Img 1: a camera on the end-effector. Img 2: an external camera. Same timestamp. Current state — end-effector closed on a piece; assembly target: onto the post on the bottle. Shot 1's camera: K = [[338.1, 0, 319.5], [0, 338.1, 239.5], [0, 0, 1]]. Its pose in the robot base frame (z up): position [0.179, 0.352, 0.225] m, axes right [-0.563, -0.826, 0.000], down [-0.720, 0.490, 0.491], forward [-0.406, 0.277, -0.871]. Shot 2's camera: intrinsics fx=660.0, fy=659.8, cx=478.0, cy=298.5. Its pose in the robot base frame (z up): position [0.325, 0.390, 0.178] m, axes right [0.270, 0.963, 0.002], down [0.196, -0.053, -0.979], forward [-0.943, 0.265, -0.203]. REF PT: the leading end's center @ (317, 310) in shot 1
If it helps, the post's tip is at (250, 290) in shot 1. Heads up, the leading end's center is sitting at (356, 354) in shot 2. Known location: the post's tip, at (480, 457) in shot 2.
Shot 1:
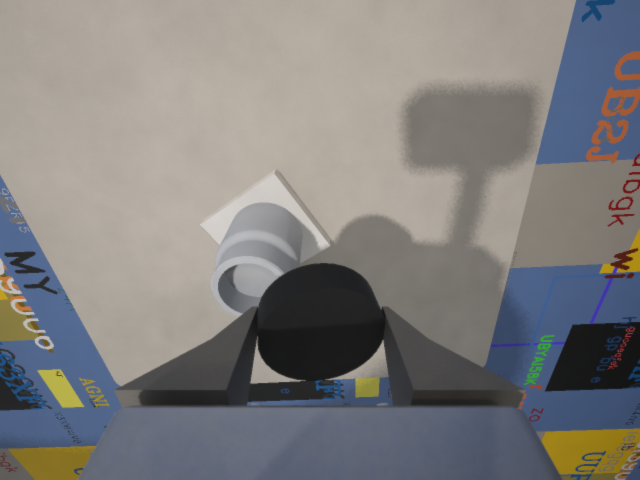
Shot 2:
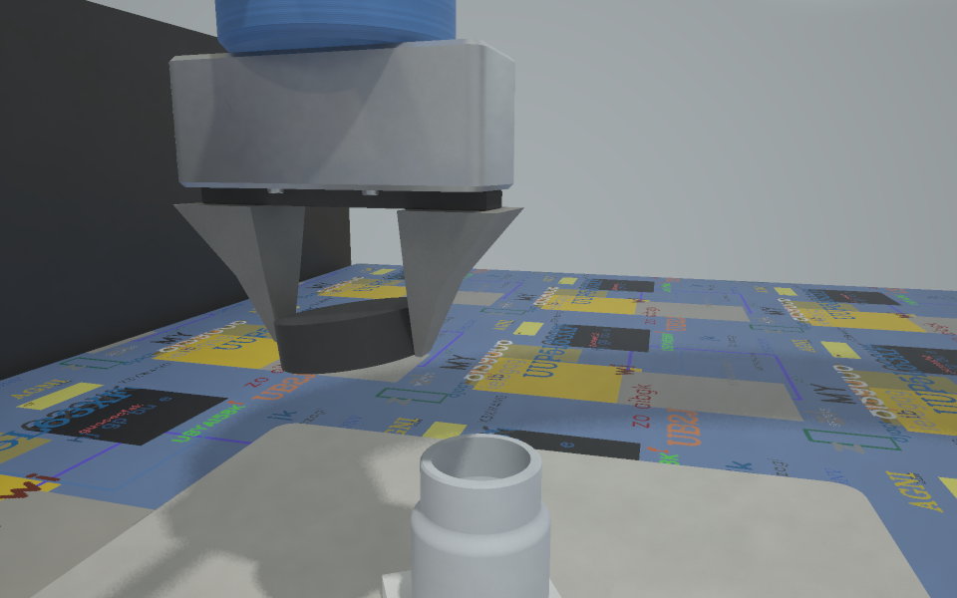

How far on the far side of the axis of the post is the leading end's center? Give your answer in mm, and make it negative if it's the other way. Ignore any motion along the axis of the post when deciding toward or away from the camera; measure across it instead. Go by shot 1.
-29
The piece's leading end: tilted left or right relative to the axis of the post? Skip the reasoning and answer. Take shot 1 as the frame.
Left
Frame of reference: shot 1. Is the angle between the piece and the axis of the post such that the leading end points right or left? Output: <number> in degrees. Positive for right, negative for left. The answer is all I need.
-9
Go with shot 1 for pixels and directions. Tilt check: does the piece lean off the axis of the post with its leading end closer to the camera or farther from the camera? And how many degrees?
0°
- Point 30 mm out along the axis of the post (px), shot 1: (240, 327)
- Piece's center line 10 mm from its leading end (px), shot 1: (320, 327)
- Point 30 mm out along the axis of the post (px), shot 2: (481, 381)
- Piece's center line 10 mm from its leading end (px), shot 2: (352, 327)
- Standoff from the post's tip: 43 mm
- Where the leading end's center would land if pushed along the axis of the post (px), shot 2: (360, 466)
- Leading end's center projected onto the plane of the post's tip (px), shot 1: (317, 258)
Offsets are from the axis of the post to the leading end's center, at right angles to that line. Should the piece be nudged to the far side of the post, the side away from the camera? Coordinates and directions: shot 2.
Yes
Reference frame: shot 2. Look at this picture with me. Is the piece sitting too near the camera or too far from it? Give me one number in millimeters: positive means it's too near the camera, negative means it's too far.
+4 mm
